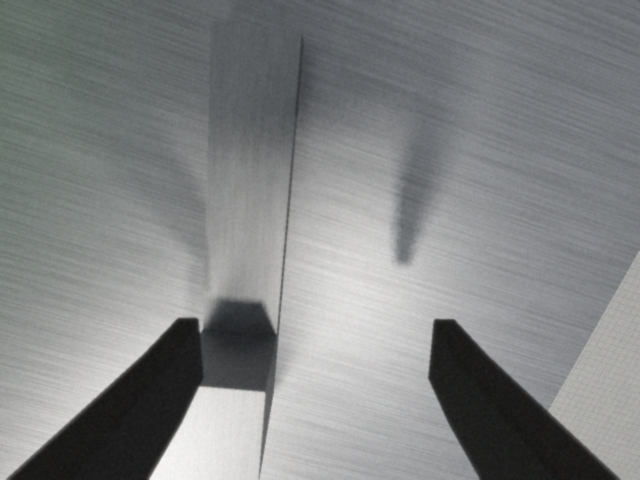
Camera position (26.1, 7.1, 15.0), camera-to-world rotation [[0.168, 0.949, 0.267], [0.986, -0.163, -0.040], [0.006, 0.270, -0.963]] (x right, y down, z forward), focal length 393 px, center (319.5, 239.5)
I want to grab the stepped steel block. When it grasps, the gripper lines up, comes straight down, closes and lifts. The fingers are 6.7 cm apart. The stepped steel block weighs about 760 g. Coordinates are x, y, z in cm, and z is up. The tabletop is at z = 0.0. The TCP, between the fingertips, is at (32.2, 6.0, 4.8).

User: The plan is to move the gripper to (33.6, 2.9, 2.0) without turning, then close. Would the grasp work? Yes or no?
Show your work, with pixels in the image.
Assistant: Open fingertips: (150, 355) and (329, 356)
Their height above the table: 2.0 cm
Way in: clear.
The fingers overlap it by 3.0 cm from their tips.
Width at the pads: 2.9 cm
Once gripped, the pads press on it head-on.
Weight: about 760 g
Center of mass: (241, 299), 2.0 cm horizontally from the middle of where it's gripped
The pads can hold that.
Answer: Yes

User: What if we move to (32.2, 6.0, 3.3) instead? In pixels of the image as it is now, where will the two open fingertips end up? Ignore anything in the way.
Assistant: (213, 325) and (418, 326)

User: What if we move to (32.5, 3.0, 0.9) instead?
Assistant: (156, 315) and (326, 316)

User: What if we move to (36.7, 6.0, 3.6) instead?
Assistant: (243, 443) and (433, 444)
